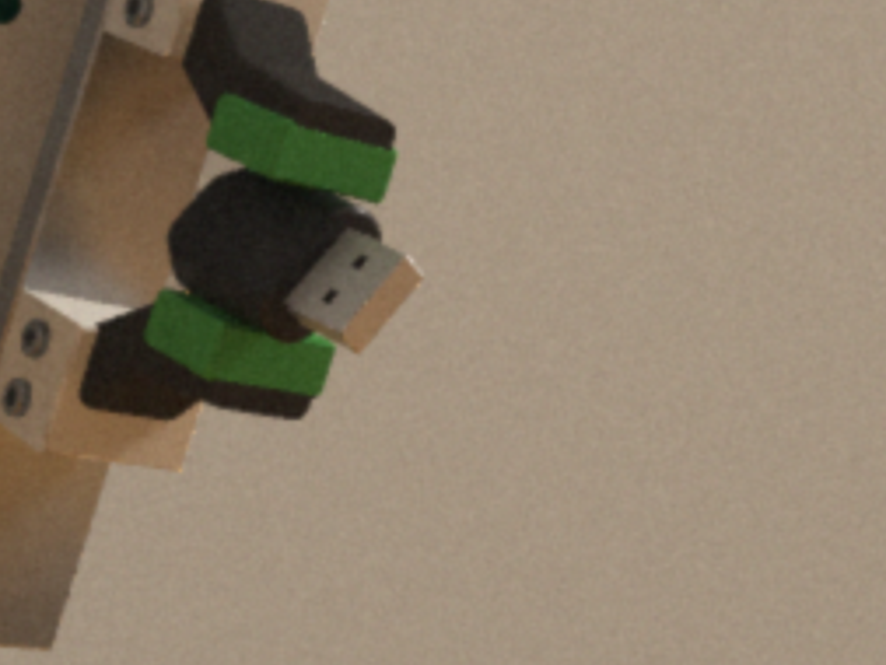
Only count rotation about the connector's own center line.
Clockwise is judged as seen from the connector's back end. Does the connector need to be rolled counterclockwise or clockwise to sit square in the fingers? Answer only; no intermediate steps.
Clockwise
